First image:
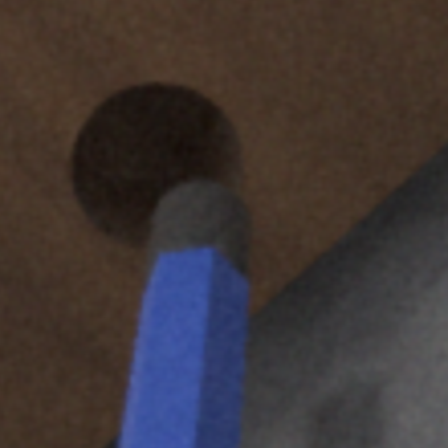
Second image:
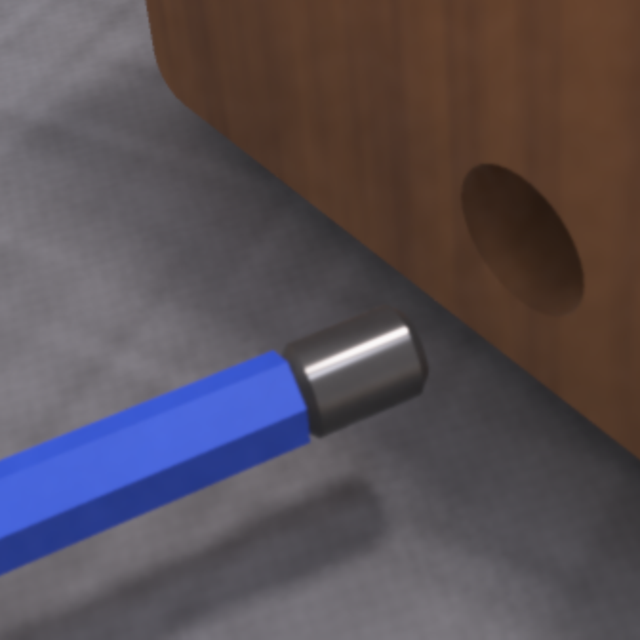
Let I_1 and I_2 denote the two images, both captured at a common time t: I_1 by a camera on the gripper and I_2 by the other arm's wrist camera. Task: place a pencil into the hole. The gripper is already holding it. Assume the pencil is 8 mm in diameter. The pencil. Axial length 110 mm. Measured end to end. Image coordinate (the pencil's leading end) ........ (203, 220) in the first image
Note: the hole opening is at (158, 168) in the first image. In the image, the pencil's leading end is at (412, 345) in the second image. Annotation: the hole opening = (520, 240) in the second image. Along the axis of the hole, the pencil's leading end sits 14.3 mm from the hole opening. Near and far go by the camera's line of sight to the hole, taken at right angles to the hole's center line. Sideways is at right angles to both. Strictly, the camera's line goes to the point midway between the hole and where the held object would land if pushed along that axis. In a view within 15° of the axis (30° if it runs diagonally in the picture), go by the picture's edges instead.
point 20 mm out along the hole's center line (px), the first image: (190, 244)
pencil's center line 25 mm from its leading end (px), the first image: (184, 398)
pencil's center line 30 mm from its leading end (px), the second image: (62, 491)
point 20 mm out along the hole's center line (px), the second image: (348, 363)
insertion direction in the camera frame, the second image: [0.72, -0.40, 0.56]
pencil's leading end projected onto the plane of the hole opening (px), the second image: (531, 259)
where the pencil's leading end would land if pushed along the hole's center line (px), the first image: (179, 168)
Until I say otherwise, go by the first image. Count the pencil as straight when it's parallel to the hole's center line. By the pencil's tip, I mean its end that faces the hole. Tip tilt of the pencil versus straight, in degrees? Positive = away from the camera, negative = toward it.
-5°
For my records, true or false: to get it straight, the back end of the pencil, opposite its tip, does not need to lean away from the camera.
True
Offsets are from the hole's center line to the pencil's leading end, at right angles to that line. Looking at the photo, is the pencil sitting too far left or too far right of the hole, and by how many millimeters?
Too far right, 1.7 mm
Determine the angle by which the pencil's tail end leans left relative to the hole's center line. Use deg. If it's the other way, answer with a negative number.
15
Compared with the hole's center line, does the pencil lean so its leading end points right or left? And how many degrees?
right, 15 degrees
